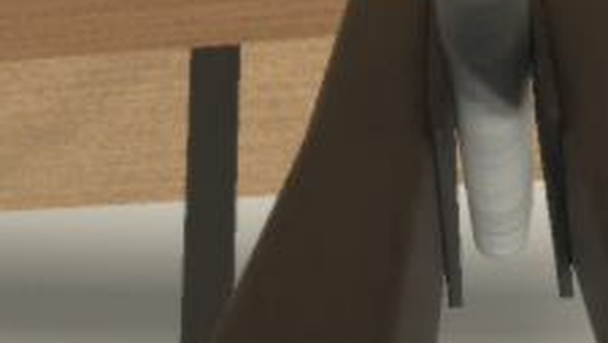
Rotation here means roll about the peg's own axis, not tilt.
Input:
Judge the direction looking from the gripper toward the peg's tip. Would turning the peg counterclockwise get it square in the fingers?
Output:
yes

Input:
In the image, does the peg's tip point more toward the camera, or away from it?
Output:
away

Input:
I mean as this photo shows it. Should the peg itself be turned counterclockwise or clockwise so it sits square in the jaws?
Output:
counterclockwise
